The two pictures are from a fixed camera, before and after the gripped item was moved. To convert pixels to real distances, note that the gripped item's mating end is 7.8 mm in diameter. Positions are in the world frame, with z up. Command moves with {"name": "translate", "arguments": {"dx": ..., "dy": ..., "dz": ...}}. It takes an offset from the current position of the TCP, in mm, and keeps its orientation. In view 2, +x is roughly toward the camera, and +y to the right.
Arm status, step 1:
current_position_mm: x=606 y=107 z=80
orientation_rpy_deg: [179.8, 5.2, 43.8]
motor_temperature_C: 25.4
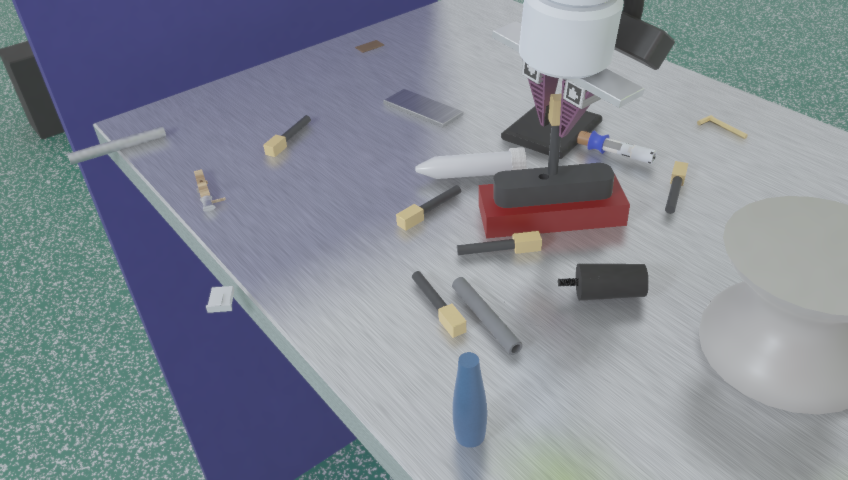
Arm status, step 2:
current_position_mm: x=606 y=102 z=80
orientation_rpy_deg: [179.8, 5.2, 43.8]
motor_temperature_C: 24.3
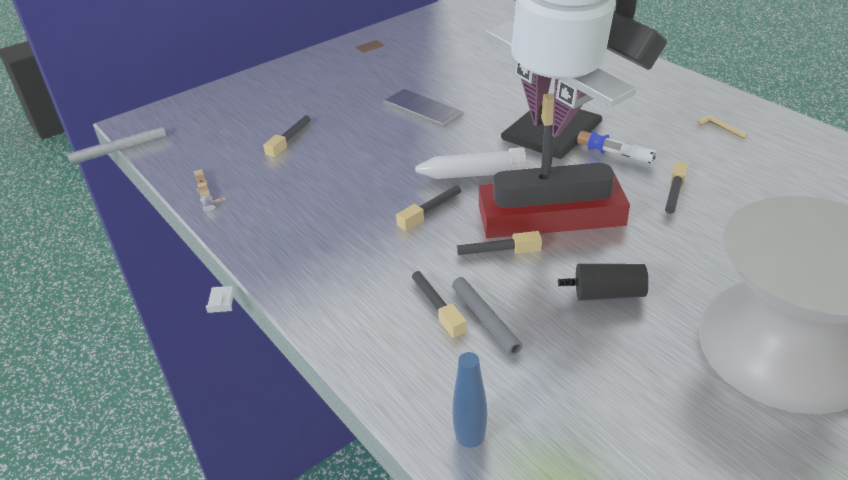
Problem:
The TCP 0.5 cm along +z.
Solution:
{"name": "translate", "arguments": {"dx": 0, "dy": 0, "dz": 5}}

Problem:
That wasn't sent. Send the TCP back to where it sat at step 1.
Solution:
{"name": "translate", "arguments": {"dx": 0, "dy": 5, "dz": 0}}
